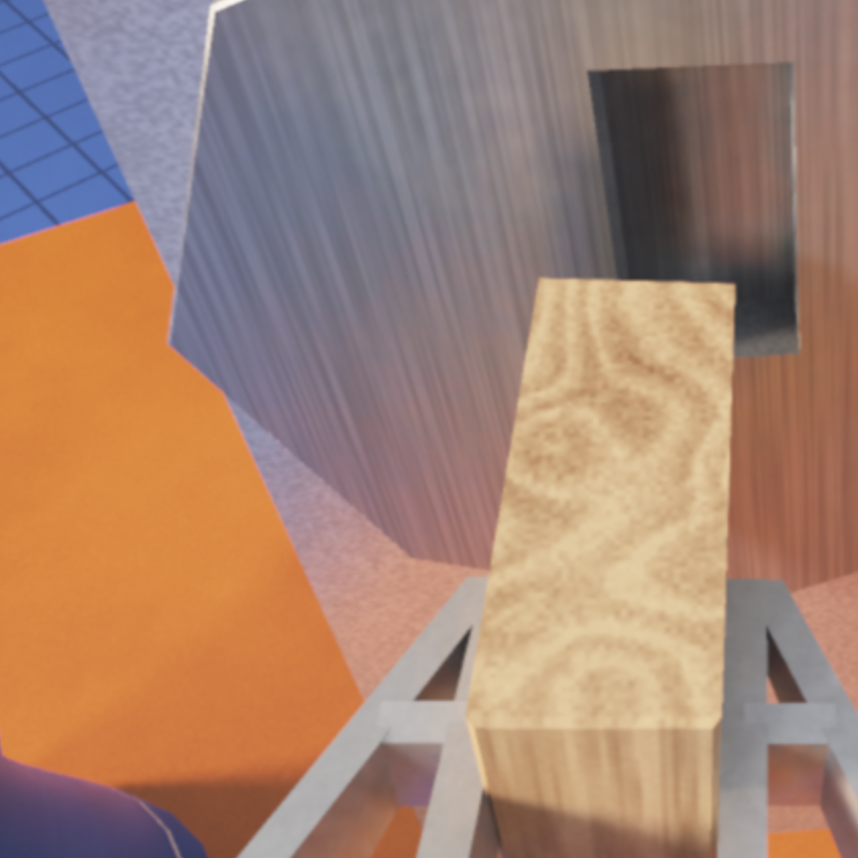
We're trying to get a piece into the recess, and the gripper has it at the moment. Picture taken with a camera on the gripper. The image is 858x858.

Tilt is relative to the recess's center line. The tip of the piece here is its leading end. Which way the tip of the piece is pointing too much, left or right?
It points too much to the right.
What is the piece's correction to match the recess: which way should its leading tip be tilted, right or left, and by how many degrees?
Left, 3 degrees
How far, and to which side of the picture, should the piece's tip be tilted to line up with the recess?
3° to the left
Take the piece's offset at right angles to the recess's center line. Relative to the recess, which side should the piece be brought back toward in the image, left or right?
Right
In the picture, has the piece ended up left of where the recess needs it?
Yes
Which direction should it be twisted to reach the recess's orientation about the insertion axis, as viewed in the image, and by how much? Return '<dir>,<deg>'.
counterclockwise,4
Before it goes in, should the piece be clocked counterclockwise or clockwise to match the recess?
counterclockwise
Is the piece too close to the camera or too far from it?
Too far
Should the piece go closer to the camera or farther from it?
Closer
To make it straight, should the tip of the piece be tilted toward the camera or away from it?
The tip should be tilted 3° away from the camera.
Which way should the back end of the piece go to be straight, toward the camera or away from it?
Toward the camera, by 3°.
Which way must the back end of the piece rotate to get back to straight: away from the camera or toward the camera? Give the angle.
Toward the camera, 3°
